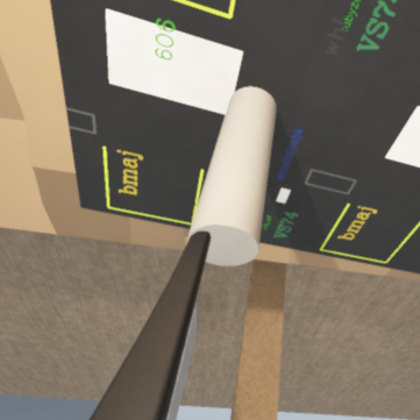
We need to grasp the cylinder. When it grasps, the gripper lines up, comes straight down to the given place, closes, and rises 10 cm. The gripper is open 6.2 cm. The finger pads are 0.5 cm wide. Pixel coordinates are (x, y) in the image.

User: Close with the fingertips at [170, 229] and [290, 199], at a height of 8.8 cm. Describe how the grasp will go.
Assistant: It's held firmly, and lifts cleanly.
